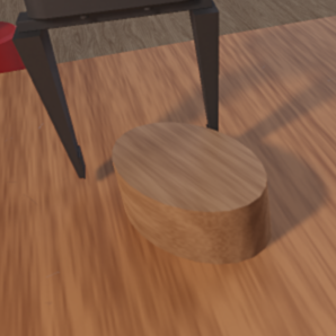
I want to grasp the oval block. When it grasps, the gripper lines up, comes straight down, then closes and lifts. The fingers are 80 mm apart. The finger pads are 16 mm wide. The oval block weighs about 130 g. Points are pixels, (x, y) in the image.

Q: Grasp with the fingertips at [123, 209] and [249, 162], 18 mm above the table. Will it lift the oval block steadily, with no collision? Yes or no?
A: Yes
